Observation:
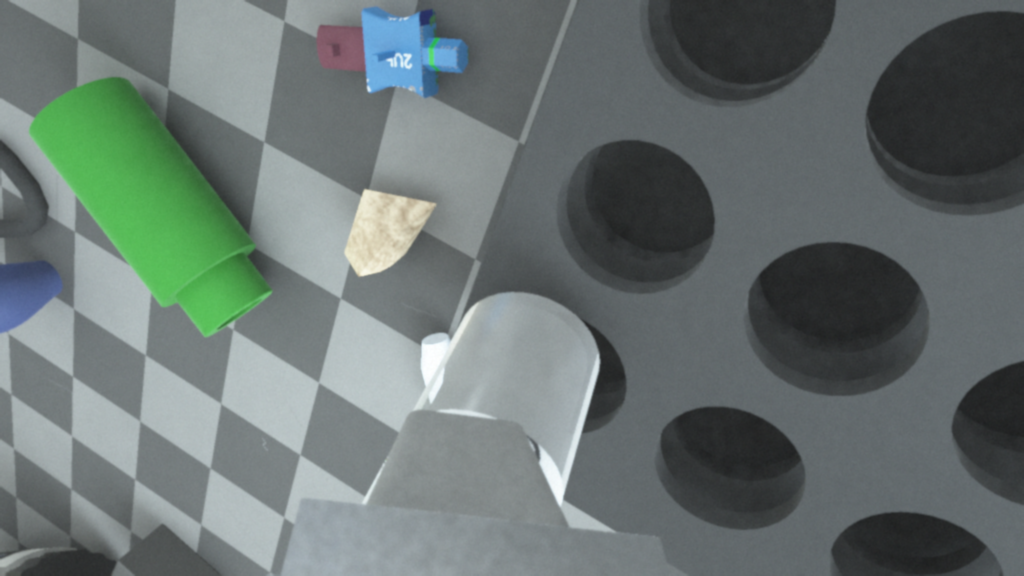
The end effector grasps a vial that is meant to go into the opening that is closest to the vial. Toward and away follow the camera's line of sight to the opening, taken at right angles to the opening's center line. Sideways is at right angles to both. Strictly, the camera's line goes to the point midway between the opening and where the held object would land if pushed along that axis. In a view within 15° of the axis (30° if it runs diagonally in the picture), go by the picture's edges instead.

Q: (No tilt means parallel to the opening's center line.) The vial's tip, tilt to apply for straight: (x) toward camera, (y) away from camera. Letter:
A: y

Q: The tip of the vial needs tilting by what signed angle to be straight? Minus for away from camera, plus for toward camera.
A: -5°

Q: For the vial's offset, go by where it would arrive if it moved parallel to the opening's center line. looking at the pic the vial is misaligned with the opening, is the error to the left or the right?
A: to the left

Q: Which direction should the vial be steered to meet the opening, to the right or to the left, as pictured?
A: It should be steered to the right.

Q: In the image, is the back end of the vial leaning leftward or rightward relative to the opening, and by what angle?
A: Rightward, 11°

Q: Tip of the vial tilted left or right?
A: Left

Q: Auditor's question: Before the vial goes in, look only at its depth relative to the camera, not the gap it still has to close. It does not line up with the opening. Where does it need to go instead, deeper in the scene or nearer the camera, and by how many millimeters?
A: Deeper in the scene, 4.7 mm

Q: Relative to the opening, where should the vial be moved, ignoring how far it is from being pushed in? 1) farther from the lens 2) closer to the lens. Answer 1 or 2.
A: 1
